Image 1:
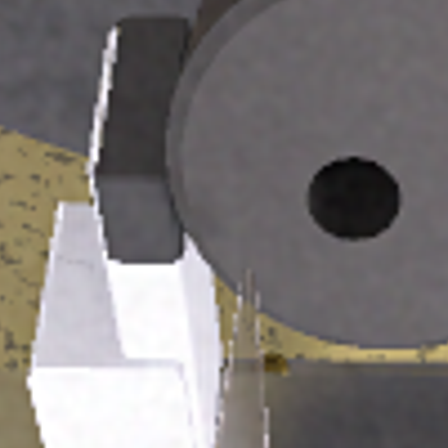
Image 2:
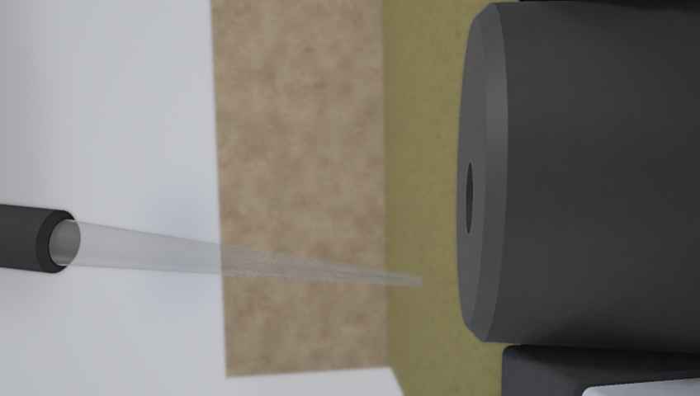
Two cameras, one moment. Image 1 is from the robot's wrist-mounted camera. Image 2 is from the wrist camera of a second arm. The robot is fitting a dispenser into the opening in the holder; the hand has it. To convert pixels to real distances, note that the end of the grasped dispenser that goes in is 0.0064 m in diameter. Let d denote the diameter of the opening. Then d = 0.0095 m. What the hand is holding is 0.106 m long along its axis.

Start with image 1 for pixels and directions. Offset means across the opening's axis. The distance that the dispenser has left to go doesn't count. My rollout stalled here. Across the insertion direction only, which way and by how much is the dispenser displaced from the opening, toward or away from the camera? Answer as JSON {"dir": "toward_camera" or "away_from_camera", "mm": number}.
{"dir": "away_from_camera", "mm": 7}

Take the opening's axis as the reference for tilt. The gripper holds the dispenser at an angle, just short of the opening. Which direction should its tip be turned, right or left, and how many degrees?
Right, 3 degrees

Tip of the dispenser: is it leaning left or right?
Left.

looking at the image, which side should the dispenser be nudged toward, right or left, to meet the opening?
right

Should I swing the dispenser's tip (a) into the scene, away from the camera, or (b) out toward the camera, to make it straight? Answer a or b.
b
